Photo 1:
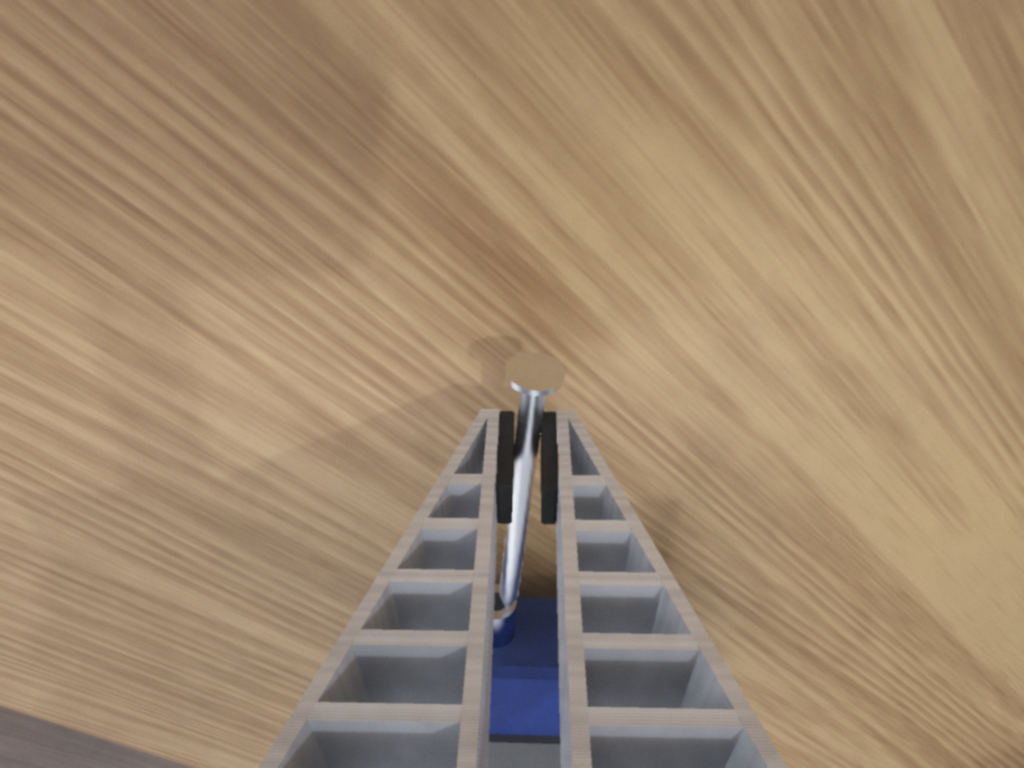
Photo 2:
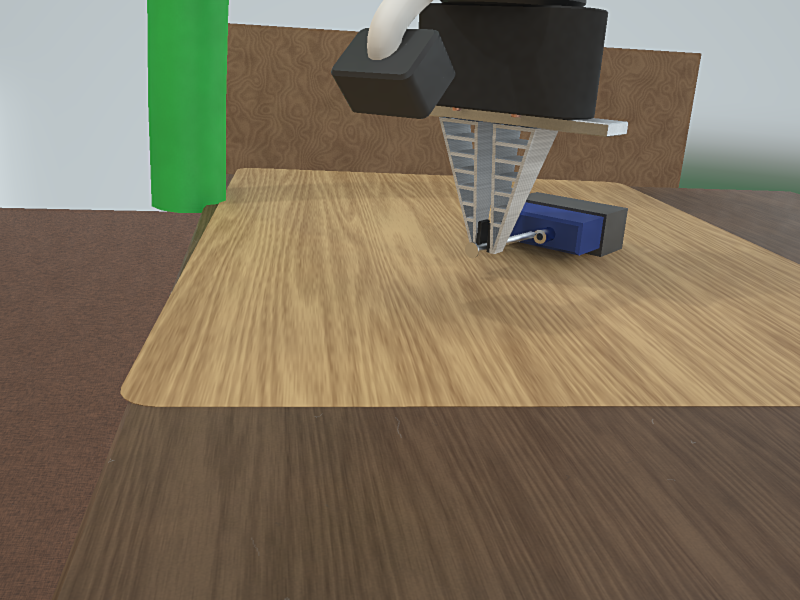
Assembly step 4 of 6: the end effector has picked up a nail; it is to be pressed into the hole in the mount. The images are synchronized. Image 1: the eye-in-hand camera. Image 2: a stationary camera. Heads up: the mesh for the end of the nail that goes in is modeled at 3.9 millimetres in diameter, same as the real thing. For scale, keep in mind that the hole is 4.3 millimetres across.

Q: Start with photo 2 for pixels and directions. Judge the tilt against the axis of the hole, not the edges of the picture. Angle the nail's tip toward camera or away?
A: away

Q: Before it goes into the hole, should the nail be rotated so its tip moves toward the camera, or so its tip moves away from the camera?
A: It should be rotated so its tip moves away from the camera.

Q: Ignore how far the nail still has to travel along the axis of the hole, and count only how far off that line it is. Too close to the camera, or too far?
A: Too far.

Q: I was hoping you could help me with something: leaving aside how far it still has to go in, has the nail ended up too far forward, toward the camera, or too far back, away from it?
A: back

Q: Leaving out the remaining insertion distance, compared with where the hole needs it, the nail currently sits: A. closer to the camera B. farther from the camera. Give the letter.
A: B

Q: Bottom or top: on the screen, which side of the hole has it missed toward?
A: top
